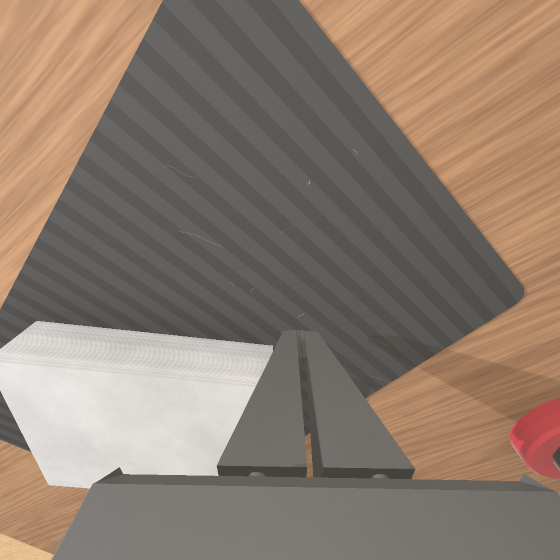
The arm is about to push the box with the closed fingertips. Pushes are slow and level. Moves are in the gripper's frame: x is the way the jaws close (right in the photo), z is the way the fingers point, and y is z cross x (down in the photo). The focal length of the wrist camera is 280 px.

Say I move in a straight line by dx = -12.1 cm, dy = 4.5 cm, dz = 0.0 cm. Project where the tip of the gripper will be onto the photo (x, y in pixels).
(119, 383)

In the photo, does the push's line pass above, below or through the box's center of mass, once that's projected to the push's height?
Above it

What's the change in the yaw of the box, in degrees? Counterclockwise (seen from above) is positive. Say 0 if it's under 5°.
11

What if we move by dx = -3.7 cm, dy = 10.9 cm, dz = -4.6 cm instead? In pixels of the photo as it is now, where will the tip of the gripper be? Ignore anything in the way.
(239, 514)
